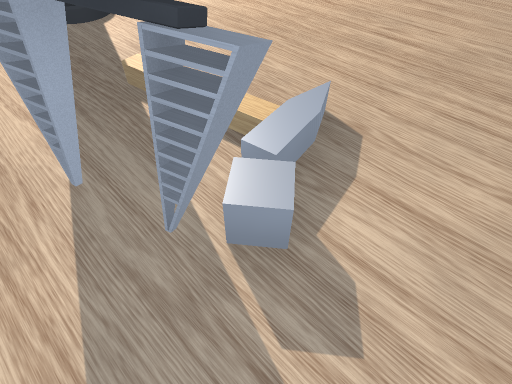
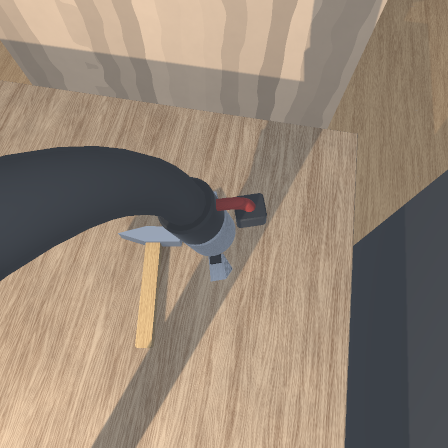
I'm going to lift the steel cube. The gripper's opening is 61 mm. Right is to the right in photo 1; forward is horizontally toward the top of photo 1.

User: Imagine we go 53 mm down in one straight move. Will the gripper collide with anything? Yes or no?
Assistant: Yes
